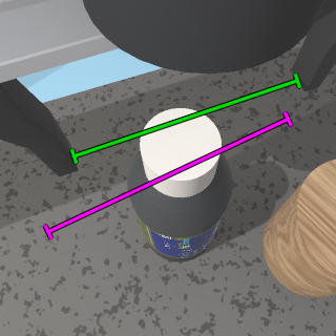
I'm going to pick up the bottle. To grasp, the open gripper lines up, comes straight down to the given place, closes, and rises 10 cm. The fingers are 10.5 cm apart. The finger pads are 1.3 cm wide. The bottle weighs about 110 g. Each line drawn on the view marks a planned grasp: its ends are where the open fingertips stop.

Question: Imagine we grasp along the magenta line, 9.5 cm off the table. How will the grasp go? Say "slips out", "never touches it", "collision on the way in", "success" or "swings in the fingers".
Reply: success
